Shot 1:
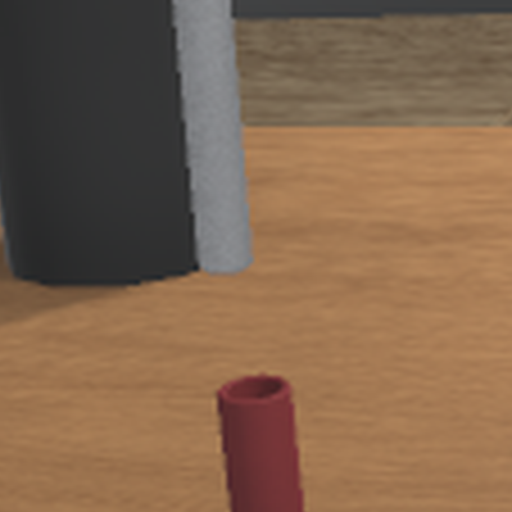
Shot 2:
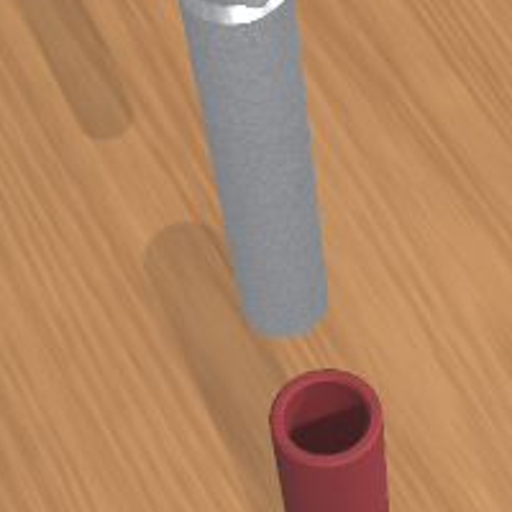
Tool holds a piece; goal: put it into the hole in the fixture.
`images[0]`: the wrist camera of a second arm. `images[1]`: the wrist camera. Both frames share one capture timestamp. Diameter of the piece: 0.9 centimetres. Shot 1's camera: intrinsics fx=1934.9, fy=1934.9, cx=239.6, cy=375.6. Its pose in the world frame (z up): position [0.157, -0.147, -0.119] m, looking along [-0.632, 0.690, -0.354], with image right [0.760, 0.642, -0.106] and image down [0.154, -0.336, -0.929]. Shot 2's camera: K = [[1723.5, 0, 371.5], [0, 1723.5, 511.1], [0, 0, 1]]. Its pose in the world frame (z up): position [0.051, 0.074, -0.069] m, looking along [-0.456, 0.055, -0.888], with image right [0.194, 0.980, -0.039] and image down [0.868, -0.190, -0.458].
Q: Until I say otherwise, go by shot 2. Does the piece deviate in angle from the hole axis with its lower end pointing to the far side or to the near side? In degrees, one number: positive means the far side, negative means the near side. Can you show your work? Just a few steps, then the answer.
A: Lower end at (285, 303)
30 mm back along its center line: (255, 117)
If it were straight, that would be at (256, 107)
The difference has a component of 9.7 px to the near side
At about 9.02 px/mm, that's 9.7 / 9.02 = 1.1 mm
Its back end leans asin(1.1 / 30) = 2° that way, so its lower end points to the far side
So: 2

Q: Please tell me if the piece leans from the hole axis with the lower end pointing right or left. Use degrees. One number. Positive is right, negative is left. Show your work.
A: Lower end at (285, 303)
30 mm back along its center line: (255, 117)
If it were straight, that would be at (256, 107)
The difference has a component of 1.7 px left
At about 11.59 px/mm, that's 1.7 / 11.59 = 0.1 mm
Its back end leans asin(0.1 / 30) = 0° that way
So: 0

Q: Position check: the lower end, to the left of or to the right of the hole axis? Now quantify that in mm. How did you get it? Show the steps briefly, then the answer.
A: Lower end at (285, 303), hole at (325, 415)
Gap along the axis ≈ 22.3 mm
Pushed straight in, it lands at (301, 414)
Its miss has a component of 23.5 px left
Scale that way ≈ 8.82 px/mm
Offset = 23.5 / 8.82 = 2.7 mm
So: 2.7 mm left

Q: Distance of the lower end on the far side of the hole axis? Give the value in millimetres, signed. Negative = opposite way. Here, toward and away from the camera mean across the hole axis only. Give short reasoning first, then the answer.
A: Shot 2: lower end at (285, 303), hole at (325, 415)
Shot 1: lower end at (226, 267), hole at (253, 387)
Let g be the gap along the axis, d the offset away from shot 2's camera, and s the offset to the right in shot 2
s ≈ -2.7 mm
In shot 2 it looks 11.8 mm out along the axis: 0.51 g + 0.86 d + 0.01 s = 11.8
In shot 1 it looks 20.3 mm out along the axis: 0.93 g + 0.26 d + 0.25 s = 20.3
Solving: g = 22.4 mm, d = 0.5 mm
So: 0.5

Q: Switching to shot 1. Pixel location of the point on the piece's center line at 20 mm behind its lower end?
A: (215, 151)

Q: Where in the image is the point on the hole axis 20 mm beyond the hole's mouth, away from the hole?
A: (241, 276)

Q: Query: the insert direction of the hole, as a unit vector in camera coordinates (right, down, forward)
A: [0.11, 0.93, 0.35]

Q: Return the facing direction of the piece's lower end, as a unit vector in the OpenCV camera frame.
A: [0.08, 0.92, 0.38]

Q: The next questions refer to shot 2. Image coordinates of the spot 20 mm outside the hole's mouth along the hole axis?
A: (313, 317)

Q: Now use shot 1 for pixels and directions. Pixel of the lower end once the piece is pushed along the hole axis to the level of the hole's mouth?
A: (240, 392)

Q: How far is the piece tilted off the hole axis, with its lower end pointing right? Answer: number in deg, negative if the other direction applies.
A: -1
